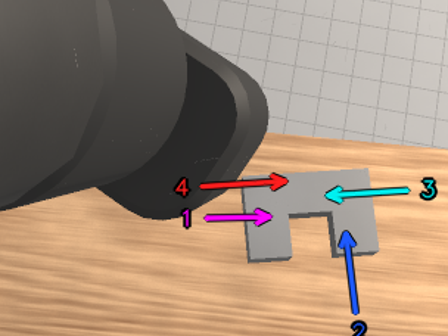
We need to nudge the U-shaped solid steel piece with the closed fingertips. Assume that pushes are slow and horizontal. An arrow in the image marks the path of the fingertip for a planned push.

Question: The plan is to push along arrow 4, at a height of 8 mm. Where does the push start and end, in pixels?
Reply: From (202, 186) to (284, 181)

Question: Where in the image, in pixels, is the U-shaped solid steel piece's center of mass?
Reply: (307, 211)

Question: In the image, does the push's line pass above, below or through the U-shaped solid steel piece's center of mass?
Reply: Above it

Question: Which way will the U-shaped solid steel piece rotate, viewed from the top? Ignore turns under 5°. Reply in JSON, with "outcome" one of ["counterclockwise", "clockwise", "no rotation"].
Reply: {"outcome": "clockwise"}
